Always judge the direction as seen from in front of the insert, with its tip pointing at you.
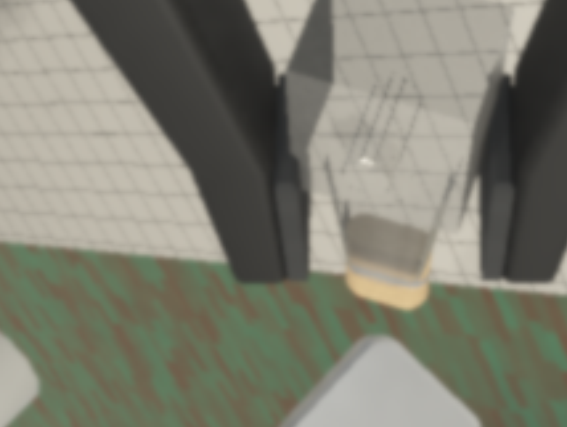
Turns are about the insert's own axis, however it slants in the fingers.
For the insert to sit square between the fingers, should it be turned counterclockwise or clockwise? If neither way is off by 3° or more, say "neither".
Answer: Clockwise

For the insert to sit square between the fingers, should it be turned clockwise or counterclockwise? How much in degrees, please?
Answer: Clockwise, 17°
